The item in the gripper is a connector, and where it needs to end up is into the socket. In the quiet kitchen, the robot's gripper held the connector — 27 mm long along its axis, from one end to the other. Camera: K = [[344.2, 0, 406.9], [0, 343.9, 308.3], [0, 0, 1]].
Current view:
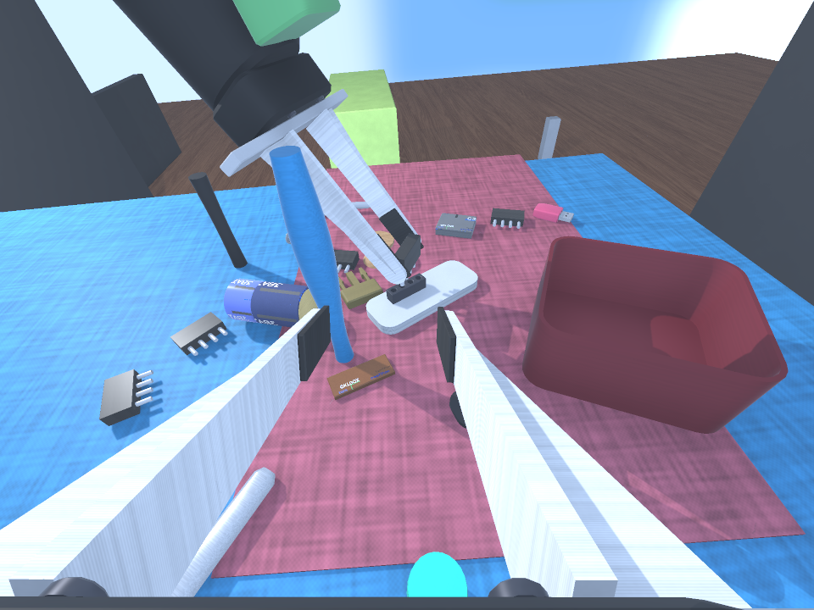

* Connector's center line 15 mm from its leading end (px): x=407, y=259
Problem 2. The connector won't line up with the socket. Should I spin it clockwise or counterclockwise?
Spin it 34° clockwise.
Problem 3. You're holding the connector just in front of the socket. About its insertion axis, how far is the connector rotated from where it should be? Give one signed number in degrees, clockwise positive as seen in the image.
-34°
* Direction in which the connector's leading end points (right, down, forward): [0.03, 0.72, 0.69]
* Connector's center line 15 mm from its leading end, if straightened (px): x=406, y=259
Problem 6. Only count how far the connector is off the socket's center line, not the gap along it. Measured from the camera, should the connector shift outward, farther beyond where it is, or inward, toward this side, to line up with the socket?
Outward
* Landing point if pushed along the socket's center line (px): x=408, y=285
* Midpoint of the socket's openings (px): x=406, y=283
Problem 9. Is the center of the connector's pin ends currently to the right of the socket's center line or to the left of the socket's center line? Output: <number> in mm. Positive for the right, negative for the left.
2
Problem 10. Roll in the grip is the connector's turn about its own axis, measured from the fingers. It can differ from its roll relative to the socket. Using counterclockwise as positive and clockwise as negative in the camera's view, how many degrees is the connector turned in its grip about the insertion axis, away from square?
-5°
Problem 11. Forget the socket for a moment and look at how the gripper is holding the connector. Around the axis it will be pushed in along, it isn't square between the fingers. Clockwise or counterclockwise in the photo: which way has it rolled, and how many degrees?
clockwise, 5 degrees
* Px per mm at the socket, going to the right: 1.3
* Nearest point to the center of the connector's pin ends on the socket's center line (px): x=405, y=273
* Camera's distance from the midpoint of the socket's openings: 27.4 cm
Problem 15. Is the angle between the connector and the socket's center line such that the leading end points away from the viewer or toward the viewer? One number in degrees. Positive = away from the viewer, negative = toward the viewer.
-1
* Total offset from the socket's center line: 3 mm
